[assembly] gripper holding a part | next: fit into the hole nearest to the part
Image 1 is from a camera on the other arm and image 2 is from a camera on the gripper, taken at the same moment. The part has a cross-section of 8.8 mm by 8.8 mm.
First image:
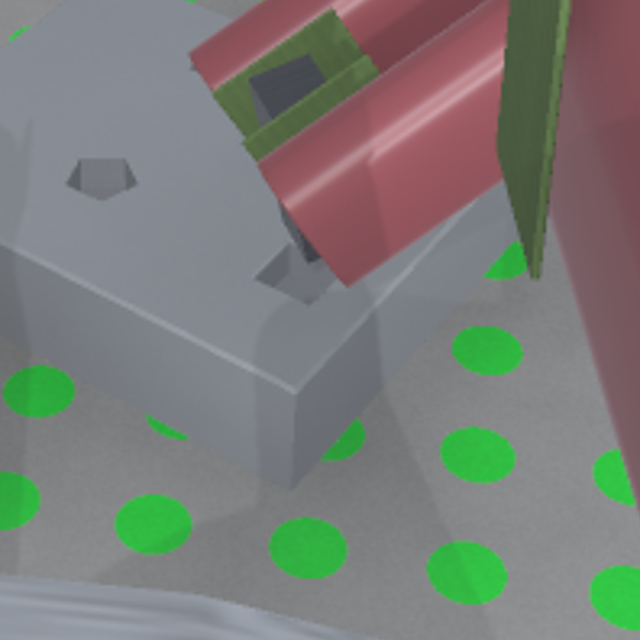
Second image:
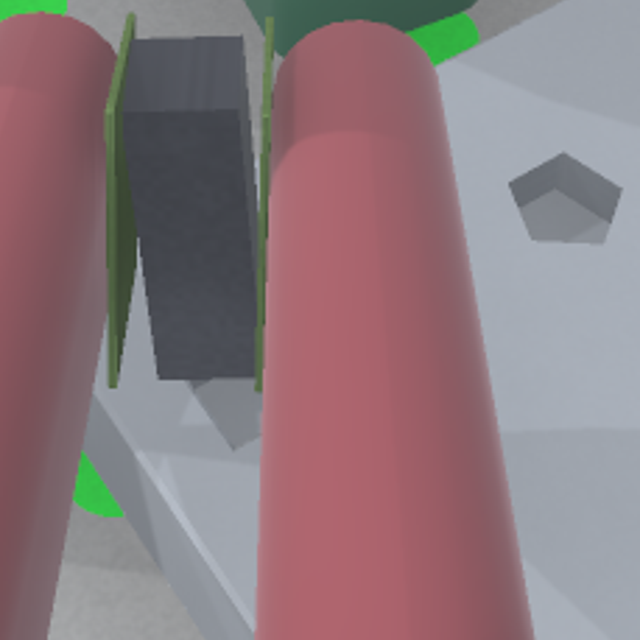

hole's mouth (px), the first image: x=299, y=271
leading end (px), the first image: x=323, y=229
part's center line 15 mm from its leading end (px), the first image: x=307, y=158
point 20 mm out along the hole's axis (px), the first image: x=305, y=161
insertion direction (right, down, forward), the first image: [0.01, 0.83, 0.56]
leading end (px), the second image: x=213, y=340
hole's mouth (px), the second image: x=251, y=378
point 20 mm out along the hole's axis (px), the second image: x=253, y=259
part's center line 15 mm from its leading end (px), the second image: x=198, y=210
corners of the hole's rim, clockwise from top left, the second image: x=178, y=364, x=267, y=314, x=325, y=393, x=235, y=444
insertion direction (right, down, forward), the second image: [0.00, 0.59, 0.81]
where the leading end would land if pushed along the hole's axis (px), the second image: x=214, y=395
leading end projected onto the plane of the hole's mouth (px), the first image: x=320, y=282
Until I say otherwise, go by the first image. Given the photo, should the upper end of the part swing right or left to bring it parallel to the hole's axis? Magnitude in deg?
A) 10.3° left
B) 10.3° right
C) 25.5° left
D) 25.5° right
B
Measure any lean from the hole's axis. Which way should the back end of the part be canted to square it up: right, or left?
It should be canted right.
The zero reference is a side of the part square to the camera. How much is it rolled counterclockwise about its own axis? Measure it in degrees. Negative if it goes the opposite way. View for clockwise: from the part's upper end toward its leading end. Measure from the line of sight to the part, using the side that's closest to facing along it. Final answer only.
14.0
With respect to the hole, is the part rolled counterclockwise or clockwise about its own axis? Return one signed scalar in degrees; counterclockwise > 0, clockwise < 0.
-34.3
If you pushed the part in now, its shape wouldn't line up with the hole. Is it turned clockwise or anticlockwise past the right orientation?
It's turned clockwise past it.
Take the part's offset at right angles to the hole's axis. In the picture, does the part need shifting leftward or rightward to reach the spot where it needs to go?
It needs shifting leftward.
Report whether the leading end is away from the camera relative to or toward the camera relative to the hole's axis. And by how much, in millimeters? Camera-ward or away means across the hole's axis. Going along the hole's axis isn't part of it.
toward, 2.2 mm
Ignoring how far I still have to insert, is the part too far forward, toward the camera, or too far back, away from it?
It's too far forward.
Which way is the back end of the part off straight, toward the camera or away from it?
Toward the camera, by 10.1°.
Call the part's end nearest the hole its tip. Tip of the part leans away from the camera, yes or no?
Yes
